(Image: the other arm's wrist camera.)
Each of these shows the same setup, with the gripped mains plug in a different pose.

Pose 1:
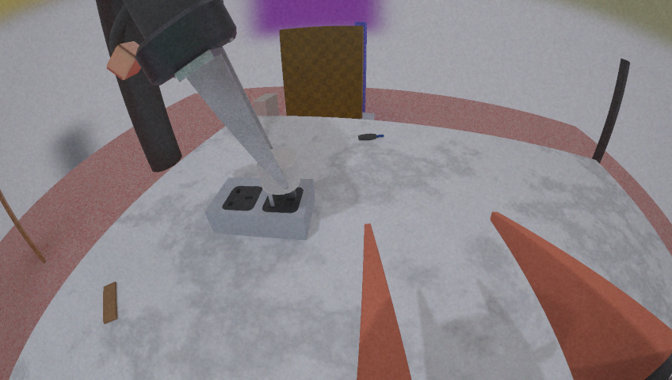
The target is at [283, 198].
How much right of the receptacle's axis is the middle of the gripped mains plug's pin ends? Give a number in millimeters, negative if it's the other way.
1.9
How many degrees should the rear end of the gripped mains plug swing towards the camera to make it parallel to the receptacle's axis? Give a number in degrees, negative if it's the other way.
-1

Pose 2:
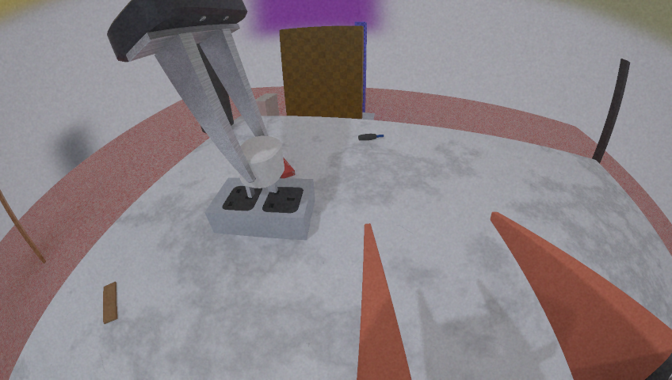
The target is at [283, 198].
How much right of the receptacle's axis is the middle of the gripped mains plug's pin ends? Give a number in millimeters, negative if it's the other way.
-14.7
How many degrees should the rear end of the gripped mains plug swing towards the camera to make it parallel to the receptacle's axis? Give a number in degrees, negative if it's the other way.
-5

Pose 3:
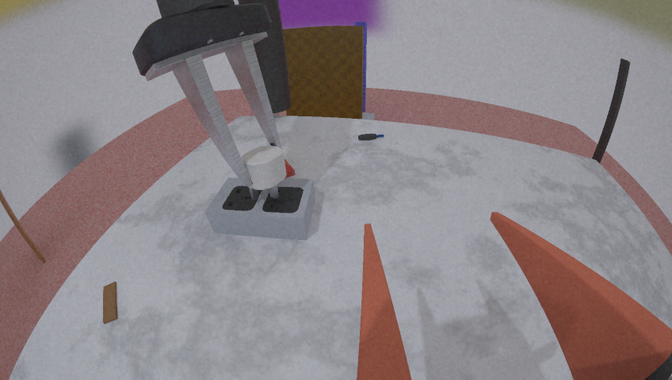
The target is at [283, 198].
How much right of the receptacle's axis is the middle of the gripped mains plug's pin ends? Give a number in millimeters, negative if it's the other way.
-13.2
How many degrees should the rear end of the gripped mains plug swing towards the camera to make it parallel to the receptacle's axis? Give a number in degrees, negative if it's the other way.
5
